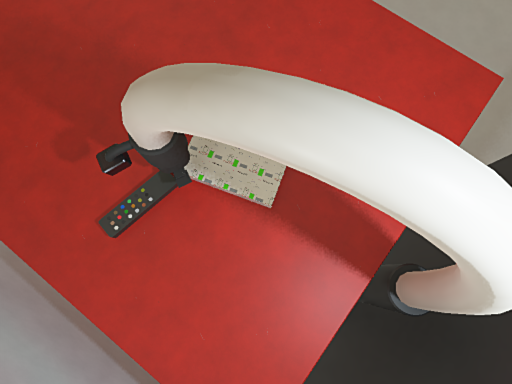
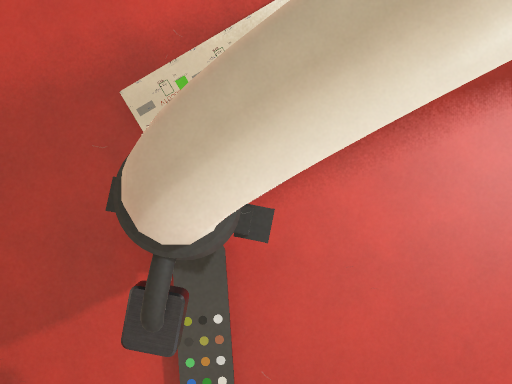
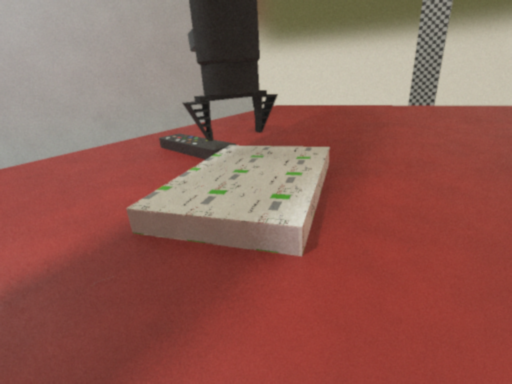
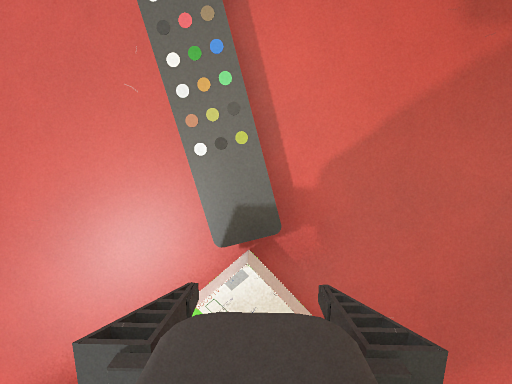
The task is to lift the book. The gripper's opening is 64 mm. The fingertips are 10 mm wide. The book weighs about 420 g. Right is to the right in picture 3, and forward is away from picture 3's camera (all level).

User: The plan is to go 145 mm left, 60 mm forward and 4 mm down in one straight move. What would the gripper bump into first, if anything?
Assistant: Nothing
